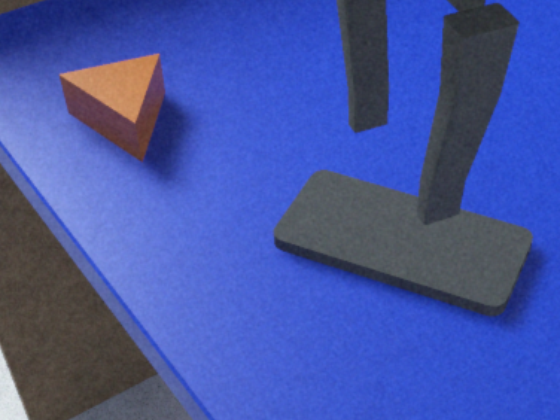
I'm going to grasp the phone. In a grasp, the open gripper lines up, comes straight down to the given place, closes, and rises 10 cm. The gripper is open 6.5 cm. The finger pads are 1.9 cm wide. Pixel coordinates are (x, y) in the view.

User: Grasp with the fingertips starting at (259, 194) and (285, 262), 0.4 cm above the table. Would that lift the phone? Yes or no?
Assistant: No
